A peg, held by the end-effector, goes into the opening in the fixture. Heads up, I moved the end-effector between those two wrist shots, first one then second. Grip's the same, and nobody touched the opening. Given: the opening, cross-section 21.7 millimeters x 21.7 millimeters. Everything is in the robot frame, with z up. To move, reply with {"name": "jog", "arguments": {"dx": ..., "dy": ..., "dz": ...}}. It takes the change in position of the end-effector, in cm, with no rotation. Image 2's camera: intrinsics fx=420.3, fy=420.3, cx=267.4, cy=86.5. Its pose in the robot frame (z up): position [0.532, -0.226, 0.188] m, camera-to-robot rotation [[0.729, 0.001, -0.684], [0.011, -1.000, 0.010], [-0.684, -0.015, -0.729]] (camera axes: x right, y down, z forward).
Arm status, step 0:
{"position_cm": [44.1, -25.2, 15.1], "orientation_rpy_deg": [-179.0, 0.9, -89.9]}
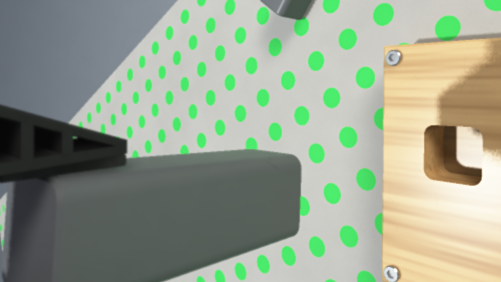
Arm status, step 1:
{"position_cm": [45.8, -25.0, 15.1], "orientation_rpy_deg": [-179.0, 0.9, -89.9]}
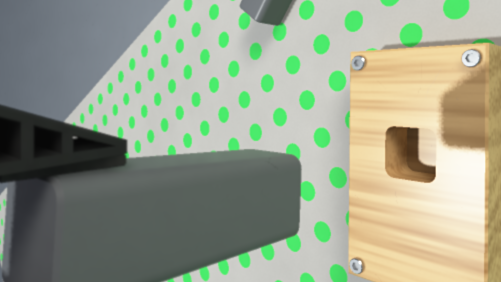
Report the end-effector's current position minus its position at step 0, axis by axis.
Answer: [1.7, 0.2, 0.0]
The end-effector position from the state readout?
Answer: [45.8, -25.0, 15.1]
